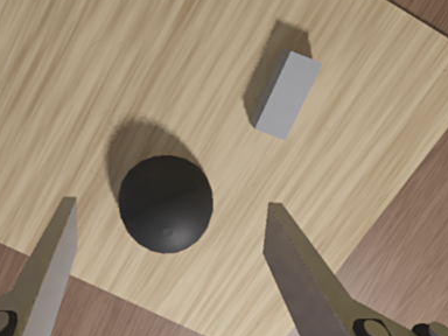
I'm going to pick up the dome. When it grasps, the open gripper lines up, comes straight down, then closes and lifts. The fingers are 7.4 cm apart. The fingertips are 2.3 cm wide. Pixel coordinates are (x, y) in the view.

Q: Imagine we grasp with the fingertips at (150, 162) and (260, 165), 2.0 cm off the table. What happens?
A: A finger catches its edge, and pushes it aside.
